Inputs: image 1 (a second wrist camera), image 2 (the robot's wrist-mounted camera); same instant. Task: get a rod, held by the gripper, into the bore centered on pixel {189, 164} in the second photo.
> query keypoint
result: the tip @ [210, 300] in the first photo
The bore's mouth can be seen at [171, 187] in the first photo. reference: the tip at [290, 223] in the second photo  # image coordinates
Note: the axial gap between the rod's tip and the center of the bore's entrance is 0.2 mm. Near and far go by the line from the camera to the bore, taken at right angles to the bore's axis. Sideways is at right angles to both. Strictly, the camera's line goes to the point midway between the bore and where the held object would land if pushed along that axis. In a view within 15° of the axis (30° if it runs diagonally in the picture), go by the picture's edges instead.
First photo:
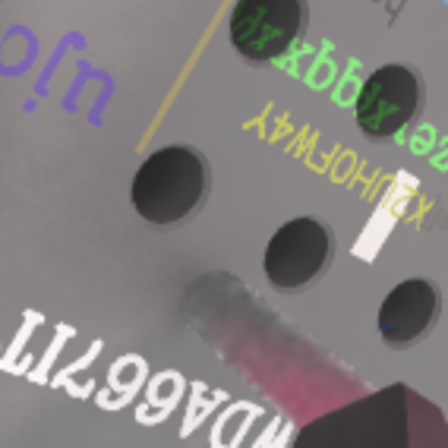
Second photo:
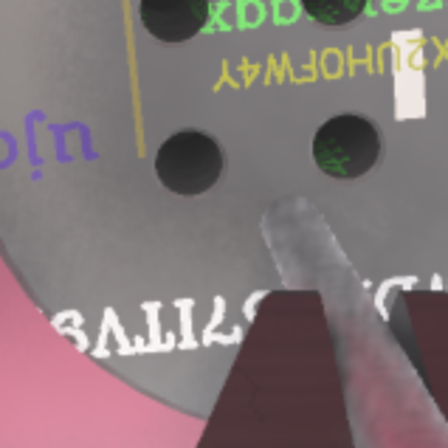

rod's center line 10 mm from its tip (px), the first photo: [285, 365]
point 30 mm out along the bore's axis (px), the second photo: [236, 320]
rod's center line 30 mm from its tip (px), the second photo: [383, 403]
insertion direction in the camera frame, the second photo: [0.00, -0.17, 0.99]
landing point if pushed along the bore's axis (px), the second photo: [290, 222]
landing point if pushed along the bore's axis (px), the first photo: [209, 299]

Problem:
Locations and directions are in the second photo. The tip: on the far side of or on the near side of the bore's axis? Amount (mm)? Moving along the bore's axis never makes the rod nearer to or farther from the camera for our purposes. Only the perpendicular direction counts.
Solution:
far side, 8.0 mm

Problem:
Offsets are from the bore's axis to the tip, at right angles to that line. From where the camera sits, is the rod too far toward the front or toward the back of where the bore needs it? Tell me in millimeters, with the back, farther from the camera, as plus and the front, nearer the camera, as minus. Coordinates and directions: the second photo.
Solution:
+8.0 mm

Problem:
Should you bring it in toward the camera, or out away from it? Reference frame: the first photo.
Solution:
In toward the camera

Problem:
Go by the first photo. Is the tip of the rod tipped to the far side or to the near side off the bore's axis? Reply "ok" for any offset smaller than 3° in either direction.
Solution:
ok

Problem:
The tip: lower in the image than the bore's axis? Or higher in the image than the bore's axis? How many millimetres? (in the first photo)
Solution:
lower, 4.4 mm

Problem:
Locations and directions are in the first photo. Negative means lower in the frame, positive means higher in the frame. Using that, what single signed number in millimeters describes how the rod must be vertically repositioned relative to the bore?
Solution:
+4.4 mm
